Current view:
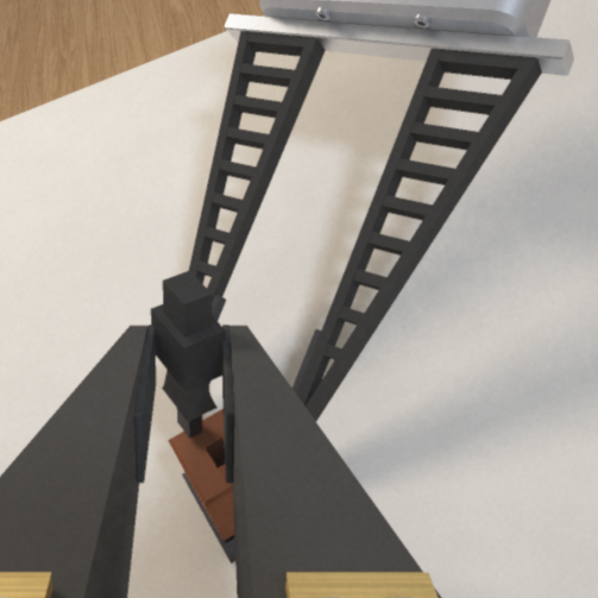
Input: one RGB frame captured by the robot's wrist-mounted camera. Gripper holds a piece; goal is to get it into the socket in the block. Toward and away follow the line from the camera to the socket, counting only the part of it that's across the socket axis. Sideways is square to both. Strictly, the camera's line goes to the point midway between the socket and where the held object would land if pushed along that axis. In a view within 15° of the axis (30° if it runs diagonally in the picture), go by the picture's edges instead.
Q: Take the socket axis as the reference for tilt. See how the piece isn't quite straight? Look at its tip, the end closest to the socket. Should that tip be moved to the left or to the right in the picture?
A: Right

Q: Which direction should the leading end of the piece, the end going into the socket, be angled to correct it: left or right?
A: right

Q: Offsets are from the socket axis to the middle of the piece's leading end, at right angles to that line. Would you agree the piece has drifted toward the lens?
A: No

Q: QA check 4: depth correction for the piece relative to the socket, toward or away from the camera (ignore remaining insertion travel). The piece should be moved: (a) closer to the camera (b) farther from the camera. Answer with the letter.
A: a

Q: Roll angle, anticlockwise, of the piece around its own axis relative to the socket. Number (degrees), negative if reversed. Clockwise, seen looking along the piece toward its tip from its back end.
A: 6

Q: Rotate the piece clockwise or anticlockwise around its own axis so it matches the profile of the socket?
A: clockwise

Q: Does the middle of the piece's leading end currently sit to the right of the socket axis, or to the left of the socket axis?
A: left

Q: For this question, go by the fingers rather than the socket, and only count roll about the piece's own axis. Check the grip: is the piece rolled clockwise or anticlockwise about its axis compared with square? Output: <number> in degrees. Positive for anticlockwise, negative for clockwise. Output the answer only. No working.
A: 31

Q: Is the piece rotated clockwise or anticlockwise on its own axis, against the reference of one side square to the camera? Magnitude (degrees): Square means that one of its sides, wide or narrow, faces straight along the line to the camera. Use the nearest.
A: anticlockwise, 29°
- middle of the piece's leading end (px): (189, 428)
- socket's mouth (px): (219, 452)
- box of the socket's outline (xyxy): [205, 437, 234, 467]
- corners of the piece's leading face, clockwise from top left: (177, 422), (190, 417), (202, 433), (189, 439)
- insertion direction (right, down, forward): [0.25, 0.68, 0.69]
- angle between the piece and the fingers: 74°
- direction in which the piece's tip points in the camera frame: [0.00, 0.78, 0.63]
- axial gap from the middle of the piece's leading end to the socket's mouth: 0.0008 m
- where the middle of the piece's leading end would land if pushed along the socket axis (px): (190, 429)
